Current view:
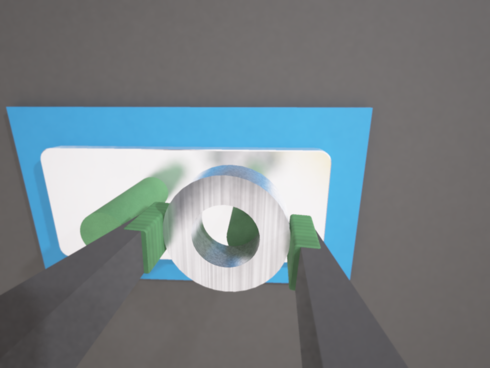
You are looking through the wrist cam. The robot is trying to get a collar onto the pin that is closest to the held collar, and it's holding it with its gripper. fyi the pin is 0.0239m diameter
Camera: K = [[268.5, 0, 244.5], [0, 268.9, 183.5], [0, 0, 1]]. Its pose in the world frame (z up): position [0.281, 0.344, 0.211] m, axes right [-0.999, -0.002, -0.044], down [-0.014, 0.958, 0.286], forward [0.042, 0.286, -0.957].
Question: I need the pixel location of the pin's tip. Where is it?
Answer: [250, 237]

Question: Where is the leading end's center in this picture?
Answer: [231, 219]

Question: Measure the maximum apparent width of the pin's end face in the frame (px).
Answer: 48

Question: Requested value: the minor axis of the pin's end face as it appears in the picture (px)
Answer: 43

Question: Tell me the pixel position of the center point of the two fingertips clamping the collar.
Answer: [230, 227]

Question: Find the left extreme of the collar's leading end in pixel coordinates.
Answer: [177, 210]

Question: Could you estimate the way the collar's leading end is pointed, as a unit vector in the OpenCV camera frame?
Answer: [0.10, -0.30, 0.95]

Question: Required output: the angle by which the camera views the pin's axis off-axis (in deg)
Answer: 28

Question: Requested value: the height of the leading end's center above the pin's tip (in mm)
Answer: 1.7

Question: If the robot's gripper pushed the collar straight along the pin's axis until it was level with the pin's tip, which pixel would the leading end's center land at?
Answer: [231, 217]

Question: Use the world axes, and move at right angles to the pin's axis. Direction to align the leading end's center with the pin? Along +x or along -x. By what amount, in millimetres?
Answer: 9.0 mm -x

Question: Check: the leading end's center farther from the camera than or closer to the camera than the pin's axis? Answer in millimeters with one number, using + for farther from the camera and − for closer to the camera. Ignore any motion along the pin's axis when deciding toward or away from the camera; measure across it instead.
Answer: -9.4

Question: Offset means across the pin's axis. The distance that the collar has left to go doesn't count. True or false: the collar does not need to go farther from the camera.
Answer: False

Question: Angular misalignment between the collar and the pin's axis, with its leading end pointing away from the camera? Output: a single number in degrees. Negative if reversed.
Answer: -1

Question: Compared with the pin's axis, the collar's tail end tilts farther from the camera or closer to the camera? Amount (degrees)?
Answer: 1 degree farther

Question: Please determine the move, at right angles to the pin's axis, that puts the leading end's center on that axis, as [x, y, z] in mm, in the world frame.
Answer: [-9.0, 10.6, 0.0]

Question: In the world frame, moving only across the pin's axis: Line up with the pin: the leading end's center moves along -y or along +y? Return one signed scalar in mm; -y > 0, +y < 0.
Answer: -10.6

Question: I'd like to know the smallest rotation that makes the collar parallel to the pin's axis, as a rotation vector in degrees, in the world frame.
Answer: [1, -3, 0]
